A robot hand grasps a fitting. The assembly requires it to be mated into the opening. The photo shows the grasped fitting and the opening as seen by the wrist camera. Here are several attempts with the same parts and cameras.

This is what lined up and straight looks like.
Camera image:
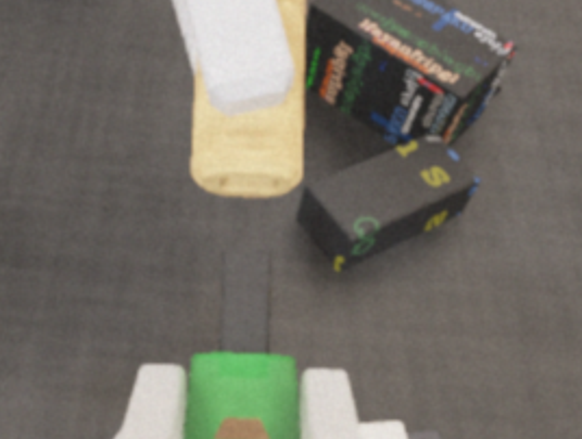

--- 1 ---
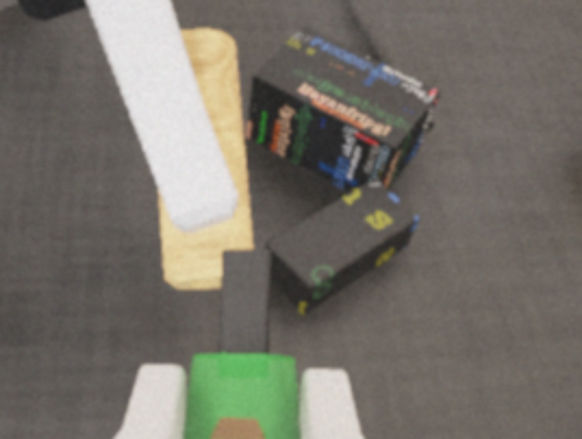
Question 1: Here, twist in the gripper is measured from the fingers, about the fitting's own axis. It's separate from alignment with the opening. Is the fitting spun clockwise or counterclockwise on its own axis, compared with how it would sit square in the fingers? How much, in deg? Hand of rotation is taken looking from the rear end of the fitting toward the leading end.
Counterclockwise, 4°
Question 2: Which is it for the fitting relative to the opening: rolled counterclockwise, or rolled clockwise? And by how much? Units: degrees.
Counterclockwise, 4°
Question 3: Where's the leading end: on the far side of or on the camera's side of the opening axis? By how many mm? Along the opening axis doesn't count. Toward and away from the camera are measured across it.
Camera's side, 26.2 mm
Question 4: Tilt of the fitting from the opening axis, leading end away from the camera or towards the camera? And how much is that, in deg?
0°
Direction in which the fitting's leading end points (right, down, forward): [0.03, -0.99, 0.13]

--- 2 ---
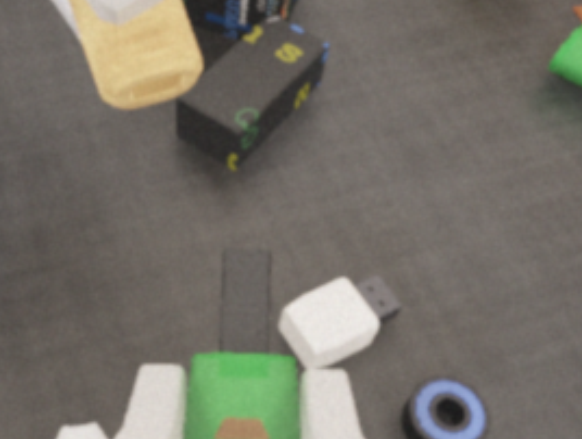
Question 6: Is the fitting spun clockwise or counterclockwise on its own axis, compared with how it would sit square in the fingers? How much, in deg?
0°
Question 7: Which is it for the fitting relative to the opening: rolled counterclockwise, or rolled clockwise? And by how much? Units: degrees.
Counterclockwise, 7°
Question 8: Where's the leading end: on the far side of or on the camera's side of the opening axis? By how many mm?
Camera's side, 4.0 mm
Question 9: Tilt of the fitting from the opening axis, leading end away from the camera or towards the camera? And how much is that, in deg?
Away, 6°
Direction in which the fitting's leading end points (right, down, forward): [0.03, -0.99, 0.13]

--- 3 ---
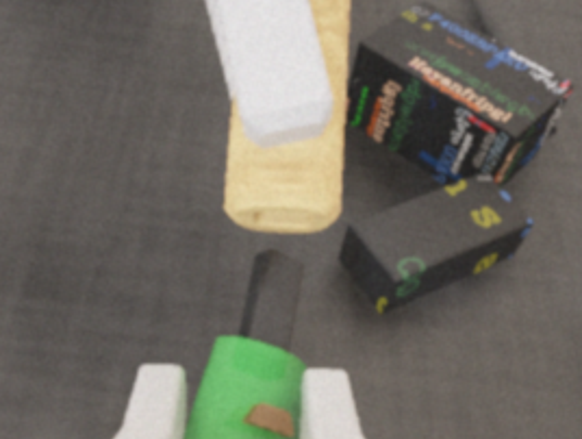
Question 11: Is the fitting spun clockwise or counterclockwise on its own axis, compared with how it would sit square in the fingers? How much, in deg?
Clockwise, 32°
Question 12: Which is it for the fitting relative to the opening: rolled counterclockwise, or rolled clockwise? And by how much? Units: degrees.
Clockwise, 34°
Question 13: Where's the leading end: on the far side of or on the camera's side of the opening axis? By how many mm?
Far side, 9.3 mm
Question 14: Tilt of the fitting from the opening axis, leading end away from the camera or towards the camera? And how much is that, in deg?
Away, 9°
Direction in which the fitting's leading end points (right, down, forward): [0.19, -0.93, 0.33]

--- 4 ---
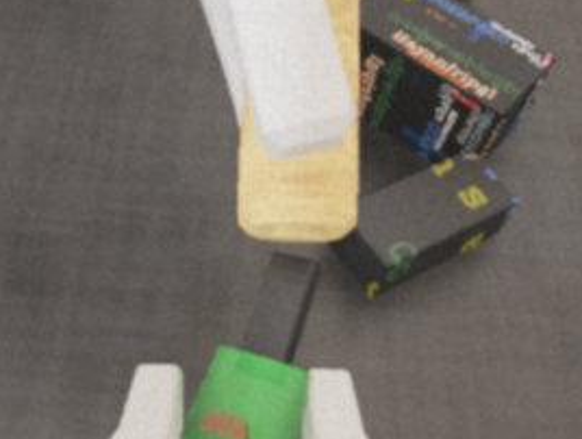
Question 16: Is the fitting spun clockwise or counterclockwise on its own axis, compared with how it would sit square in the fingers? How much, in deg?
Counterclockwise, 24°
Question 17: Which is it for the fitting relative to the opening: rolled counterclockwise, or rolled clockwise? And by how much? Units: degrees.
Counterclockwise, 24°
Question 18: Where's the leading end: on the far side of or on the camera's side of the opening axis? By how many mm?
Far side, 6.3 mm
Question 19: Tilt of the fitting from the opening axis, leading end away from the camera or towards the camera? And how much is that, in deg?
0°
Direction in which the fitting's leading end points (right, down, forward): [0.31, -0.95, 0.09]

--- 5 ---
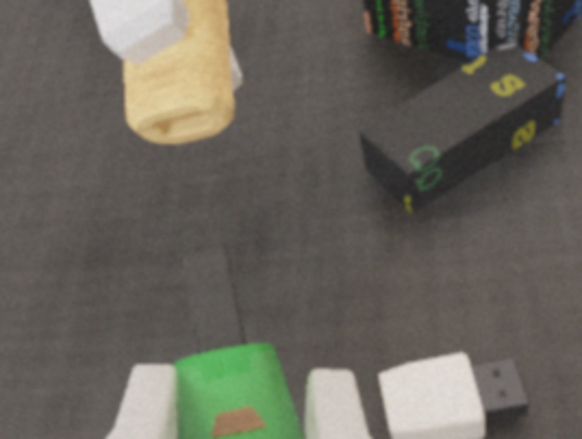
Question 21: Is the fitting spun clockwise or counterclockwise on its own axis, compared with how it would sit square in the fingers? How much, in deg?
Counterclockwise, 1°
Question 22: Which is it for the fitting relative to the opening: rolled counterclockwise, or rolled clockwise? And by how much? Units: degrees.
Clockwise, 23°
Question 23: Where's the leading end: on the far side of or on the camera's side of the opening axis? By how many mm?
Far side, 1.7 mm
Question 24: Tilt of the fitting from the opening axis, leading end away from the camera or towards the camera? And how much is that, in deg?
Away, 3°
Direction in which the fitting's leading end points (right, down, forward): [-0.20, -0.96, 0.21]

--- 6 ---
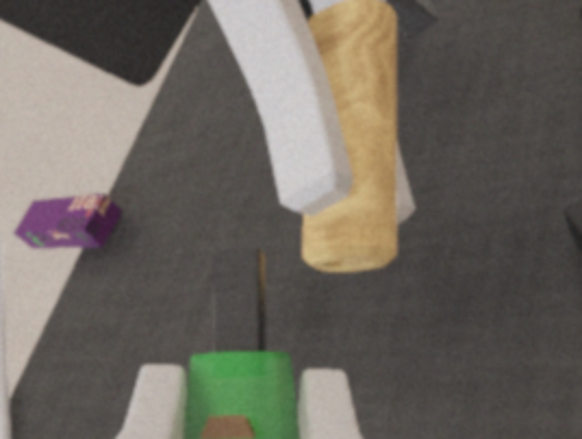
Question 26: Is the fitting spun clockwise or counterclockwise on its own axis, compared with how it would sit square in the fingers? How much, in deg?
Counterclockwise, 16°
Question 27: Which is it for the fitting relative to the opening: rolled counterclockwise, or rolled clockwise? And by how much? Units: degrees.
Clockwise, 27°
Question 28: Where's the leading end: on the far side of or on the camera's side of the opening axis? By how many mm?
Camera's side, 20.7 mm
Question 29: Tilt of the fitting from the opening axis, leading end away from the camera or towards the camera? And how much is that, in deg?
Away, 2°
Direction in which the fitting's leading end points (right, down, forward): [-0.01, -0.99, 0.16]

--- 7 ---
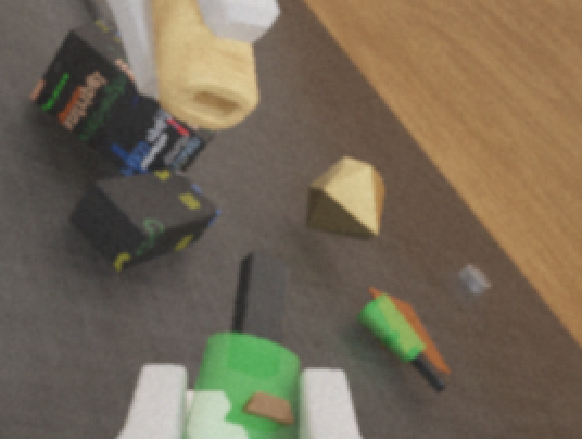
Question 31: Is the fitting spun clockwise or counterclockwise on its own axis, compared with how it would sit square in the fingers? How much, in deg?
Clockwise, 31°
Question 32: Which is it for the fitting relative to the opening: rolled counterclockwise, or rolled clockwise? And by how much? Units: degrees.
Counterclockwise, 7°
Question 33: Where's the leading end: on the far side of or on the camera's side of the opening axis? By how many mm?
Far side, 4.6 mm
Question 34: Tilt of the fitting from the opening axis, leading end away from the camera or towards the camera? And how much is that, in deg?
Away, 10°
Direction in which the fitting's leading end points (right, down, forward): [0.11, -0.89, 0.45]
